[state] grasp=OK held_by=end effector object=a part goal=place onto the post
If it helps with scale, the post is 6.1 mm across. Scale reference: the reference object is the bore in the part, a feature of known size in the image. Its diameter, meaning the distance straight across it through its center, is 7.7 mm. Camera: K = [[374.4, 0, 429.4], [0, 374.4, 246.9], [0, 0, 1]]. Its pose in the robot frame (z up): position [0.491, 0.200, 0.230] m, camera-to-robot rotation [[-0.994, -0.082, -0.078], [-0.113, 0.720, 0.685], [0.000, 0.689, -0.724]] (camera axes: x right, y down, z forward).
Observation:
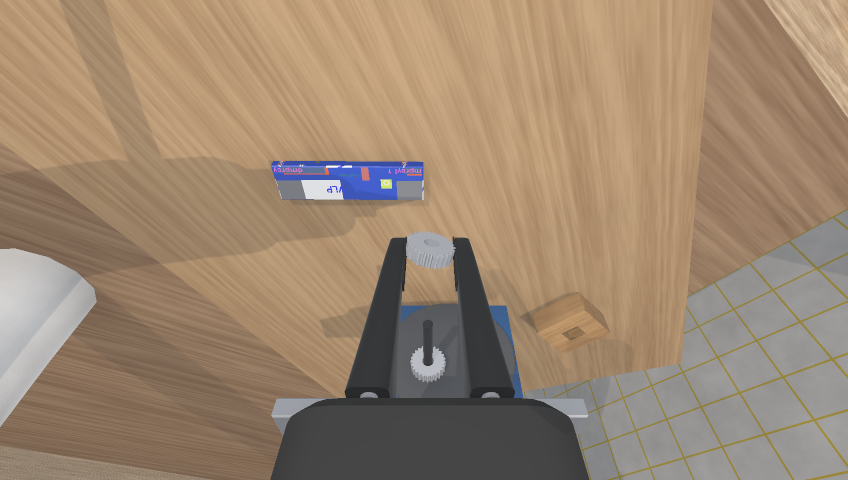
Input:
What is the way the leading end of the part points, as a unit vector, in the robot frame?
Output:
[0.10, 0.96, 0.25]
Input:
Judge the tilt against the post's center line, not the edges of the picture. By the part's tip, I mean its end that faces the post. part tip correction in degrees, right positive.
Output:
12.2
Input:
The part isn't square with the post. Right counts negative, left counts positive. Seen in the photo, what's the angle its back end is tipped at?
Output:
-12.2°
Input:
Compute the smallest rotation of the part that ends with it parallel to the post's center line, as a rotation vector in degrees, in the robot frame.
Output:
[-14, -2, 12]
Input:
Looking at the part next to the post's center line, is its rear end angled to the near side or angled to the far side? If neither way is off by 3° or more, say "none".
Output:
Far side
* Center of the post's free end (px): (427, 324)
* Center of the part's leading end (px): (428, 255)
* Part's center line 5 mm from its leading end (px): (430, 247)
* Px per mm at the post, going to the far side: 1.4
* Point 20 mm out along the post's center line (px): (427, 302)
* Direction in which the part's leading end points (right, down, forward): [-0.21, 0.86, 0.47]
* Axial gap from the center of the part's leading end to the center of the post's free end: 56.5 mm
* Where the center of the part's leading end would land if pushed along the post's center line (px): (428, 323)
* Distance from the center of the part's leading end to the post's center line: 0.6 mm
